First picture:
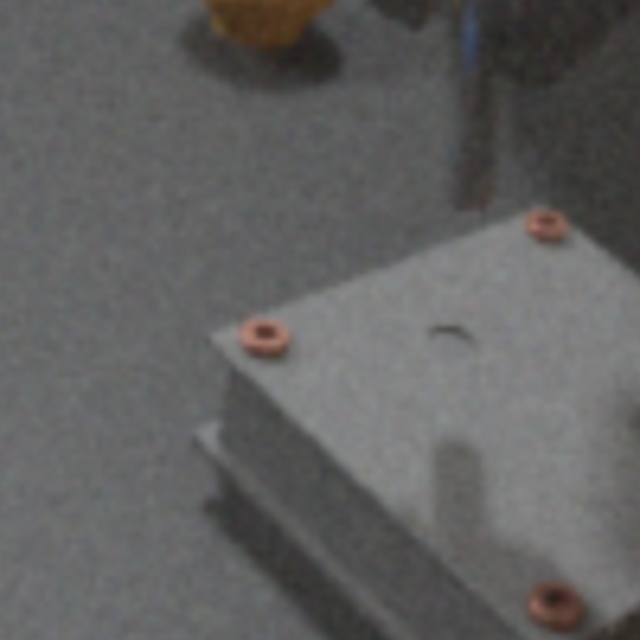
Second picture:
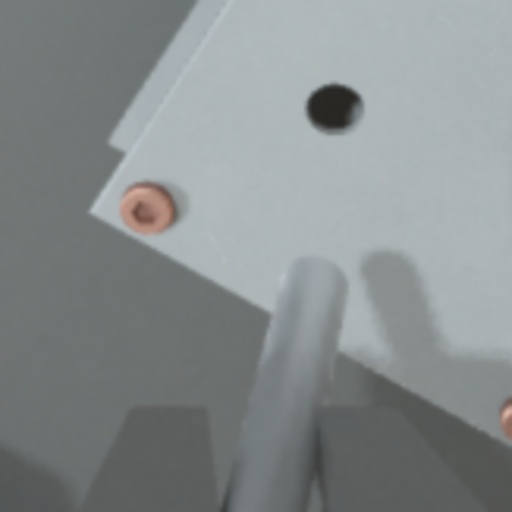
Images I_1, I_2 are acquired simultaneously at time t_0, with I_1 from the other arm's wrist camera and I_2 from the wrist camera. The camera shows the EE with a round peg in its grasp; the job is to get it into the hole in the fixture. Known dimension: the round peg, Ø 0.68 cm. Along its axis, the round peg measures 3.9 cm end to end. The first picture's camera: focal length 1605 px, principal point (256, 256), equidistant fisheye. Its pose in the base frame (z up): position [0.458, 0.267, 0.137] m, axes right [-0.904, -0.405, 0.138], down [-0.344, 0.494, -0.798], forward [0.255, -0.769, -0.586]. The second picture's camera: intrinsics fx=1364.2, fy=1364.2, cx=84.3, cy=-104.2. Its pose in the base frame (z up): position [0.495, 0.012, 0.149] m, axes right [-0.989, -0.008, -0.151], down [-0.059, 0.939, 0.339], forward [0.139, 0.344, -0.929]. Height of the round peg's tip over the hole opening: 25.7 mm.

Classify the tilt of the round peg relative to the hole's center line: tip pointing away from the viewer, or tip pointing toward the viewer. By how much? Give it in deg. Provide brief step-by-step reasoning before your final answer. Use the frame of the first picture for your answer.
Tip at (466, 204)
20 mm back along its center line: (479, 63)
If it were straight, that would be at (501, 69)
The difference has a component of 1.3 px away from the viewer
At about 3.82 px/mm, that's 1.3 / 3.82 = 0.3 mm
Its back end leans asin(0.3 / 20) = 1° that way, so its tip points toward the viewer
Answer: Toward, 1 degree

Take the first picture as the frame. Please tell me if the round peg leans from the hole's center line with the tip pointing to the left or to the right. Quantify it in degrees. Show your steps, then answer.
Tip at (466, 204)
20 mm back along its center line: (479, 63)
If it were straight, that would be at (501, 69)
The difference has a component of 22.5 px to the left
At about 8.28 px/mm, that's 22.5 / 8.28 = 2.7 mm
Its back end leans asin(2.7 / 20) = 8° that way, so its tip points to the right
Answer: Right, 8 degrees

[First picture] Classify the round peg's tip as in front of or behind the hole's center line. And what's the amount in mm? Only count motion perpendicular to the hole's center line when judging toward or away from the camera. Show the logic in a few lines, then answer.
The first picture: tip at (466, 204), hole at (452, 341)
The second picture: tip at (316, 278), hole at (335, 109)
Let g be the gap along the axis, d the offset away from the first picture's camera, and s the offset to the right in the first picture
s ≈ -2.9 mm
In the first picture it looks 17.1 mm out along the axis: 0.8 g + 0.61 d = 17.1
In the second picture it looks 17.3 mm out along the axis: 0.48 g - 0.88 d - 0.05 s = 17.3
Solving: g = 25.6 mm, d = -5.5 mm
Answer: In front, 5.5 mm
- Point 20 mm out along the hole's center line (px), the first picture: (484, 224)
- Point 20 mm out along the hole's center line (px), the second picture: (338, 201)
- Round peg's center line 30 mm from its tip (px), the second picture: (269, 486)
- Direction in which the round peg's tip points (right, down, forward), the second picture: [0.28, -0.33, 0.90]
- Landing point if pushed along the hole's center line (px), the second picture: (315, 151)
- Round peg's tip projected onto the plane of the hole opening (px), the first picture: (425, 359)

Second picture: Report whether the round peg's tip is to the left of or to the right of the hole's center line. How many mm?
Left, 2.5 mm

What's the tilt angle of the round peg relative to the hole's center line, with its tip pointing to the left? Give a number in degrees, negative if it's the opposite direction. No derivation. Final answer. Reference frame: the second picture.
-8

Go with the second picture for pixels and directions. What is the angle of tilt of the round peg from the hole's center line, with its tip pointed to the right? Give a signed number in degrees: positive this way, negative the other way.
8
